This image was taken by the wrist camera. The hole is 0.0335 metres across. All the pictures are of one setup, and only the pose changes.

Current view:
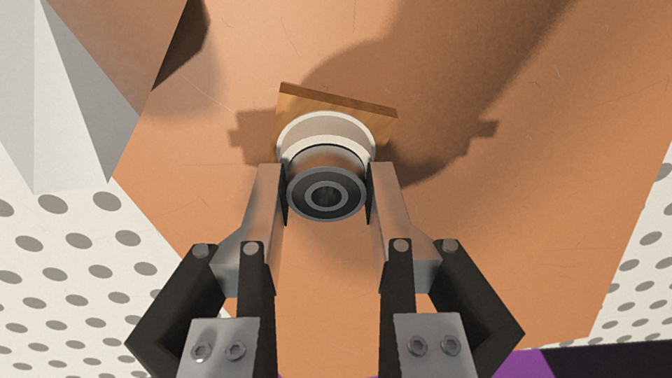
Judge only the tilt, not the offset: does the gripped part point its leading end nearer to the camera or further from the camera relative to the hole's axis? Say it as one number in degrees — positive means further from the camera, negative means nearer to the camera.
0

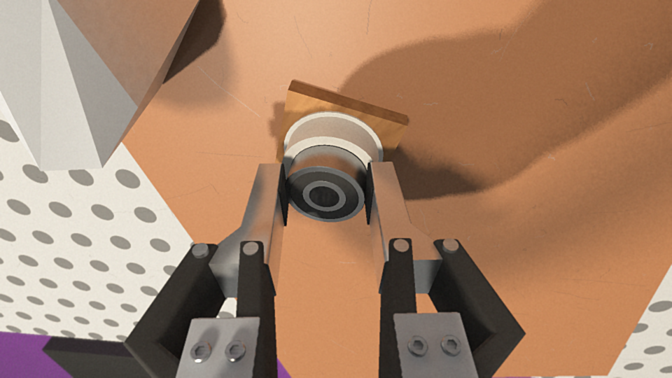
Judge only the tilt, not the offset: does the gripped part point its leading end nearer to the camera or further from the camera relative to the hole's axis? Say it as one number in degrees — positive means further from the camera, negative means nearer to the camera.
1

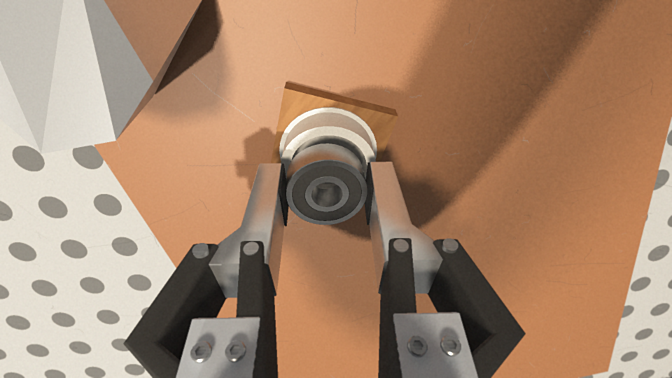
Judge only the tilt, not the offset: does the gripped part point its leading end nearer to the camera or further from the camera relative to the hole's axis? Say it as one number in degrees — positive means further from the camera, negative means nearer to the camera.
0
